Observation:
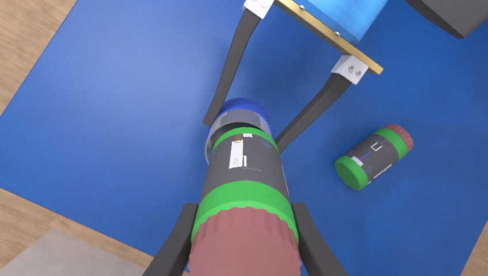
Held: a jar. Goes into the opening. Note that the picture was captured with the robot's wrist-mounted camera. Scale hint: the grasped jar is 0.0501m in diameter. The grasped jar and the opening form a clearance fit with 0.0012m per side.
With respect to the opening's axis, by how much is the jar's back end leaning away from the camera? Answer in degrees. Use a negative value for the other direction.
+1
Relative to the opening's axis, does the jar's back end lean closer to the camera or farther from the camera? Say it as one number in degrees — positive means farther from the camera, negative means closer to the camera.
+1
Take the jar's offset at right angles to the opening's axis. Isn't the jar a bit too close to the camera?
Yes
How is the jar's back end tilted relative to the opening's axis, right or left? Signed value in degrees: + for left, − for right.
0
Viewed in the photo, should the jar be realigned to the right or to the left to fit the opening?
Left
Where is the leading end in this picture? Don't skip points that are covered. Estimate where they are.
(245, 157)
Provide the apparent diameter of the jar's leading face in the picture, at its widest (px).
62 px
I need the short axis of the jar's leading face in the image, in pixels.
54 px
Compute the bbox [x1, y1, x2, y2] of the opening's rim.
[206, 122, 272, 181]
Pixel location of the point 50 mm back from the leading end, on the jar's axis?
(245, 198)
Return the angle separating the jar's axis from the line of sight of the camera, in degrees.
29°
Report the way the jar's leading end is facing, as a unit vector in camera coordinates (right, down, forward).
[0.01, -0.42, 0.91]
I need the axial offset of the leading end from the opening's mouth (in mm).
11.2 mm
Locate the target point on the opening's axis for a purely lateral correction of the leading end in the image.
(239, 159)
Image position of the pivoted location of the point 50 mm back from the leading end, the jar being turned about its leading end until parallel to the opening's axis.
(245, 197)
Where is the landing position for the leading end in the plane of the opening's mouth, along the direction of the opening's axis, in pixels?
(245, 150)
